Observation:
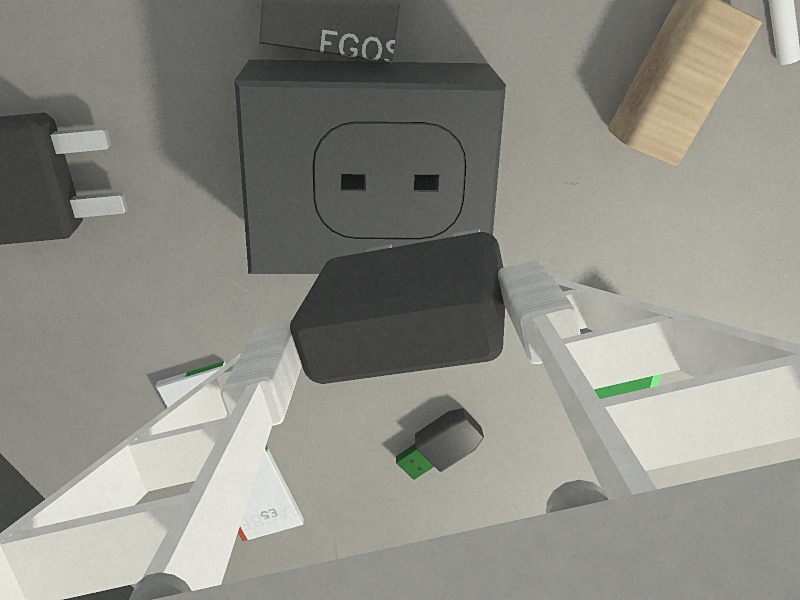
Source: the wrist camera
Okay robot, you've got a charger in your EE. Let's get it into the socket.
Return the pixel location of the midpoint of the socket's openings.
(389, 182)
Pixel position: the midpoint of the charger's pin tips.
(424, 245)
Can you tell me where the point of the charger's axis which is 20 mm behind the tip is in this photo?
(413, 278)
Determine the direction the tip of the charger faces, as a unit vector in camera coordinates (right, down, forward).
[0.15, -0.43, 0.89]
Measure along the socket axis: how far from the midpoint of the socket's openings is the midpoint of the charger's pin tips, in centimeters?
4.8 cm
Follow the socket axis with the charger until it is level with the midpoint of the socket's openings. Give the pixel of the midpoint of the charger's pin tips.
(411, 182)
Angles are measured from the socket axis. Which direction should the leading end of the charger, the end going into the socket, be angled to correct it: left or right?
left
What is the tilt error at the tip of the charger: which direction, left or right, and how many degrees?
Right, 11°
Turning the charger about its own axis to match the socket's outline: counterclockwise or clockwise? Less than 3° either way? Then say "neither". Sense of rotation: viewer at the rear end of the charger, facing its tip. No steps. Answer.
clockwise
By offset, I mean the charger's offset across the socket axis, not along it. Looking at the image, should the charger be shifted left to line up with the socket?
Yes
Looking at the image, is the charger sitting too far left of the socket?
No
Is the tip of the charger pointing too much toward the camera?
No
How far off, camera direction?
1 mm too far from the camera.
